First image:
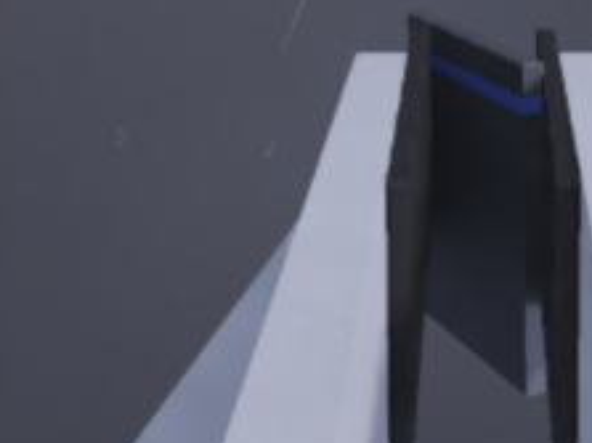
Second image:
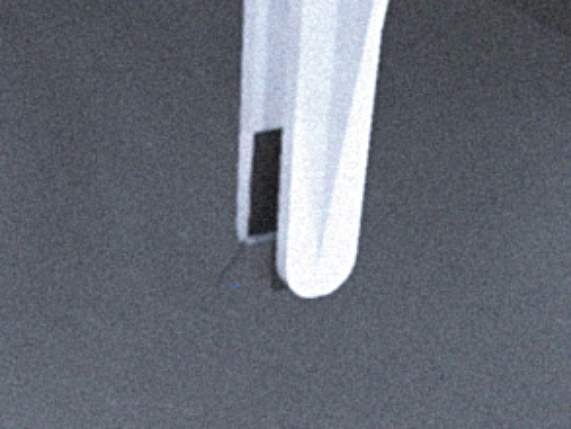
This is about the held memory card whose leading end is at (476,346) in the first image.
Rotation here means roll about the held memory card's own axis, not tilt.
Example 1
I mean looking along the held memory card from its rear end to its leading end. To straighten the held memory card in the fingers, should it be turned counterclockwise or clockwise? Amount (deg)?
Clockwise, 28°
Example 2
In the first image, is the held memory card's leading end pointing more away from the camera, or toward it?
Away
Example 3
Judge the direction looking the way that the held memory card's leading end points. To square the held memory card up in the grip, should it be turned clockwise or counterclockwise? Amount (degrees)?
Clockwise, 28°
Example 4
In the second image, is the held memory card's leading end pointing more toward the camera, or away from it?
Toward
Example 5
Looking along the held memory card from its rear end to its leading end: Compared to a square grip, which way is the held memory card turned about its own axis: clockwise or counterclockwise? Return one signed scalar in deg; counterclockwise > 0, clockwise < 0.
+28
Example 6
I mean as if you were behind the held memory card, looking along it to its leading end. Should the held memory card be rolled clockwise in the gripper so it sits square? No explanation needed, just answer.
Yes
